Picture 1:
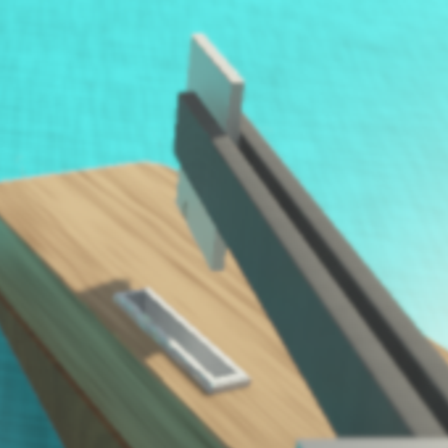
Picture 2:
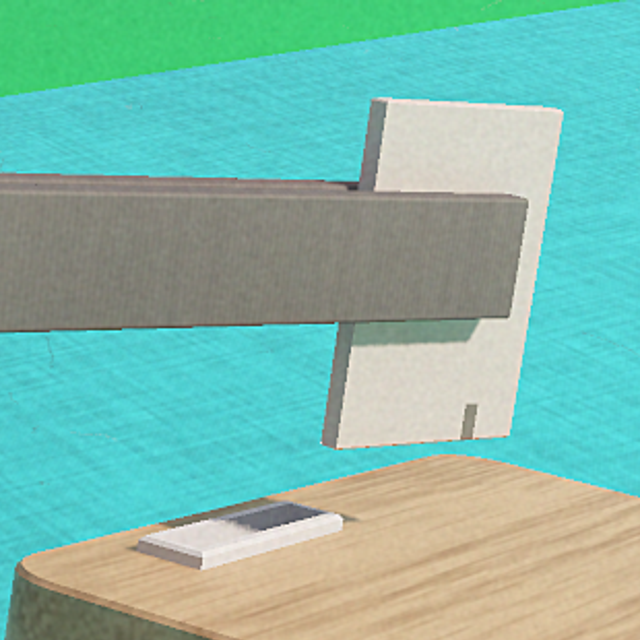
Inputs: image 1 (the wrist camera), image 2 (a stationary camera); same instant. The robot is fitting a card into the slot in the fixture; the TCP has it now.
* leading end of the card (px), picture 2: (417, 441)
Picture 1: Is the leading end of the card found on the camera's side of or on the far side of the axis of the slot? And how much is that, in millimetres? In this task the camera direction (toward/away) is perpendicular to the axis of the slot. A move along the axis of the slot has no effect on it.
15.8 mm to the far side
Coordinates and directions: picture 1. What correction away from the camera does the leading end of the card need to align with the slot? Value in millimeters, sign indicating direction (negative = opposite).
-15.8
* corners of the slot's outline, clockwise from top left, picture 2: (158, 536), (289, 503), (326, 513), (198, 548)
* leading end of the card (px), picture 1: (198, 235)
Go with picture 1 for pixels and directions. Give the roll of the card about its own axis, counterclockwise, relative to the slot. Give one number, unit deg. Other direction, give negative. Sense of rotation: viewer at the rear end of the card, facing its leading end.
-19
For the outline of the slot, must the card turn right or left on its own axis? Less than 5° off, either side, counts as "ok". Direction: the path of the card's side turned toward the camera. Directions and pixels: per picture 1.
right
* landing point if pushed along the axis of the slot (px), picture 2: (399, 536)
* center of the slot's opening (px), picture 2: (246, 524)
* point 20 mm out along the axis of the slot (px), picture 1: (187, 216)
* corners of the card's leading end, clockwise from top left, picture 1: (175, 204), (186, 204), (224, 272), (210, 272)
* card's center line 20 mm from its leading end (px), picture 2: (450, 233)
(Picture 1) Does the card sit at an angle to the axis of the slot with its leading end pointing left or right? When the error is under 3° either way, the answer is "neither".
neither
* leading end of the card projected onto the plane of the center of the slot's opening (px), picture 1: (193, 286)
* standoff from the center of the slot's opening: 9.5 mm
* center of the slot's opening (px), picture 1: (177, 331)
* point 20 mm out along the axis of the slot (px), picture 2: (281, 316)
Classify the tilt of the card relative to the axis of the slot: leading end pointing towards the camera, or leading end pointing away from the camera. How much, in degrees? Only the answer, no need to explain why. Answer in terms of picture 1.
2° away
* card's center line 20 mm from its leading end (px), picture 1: (209, 126)
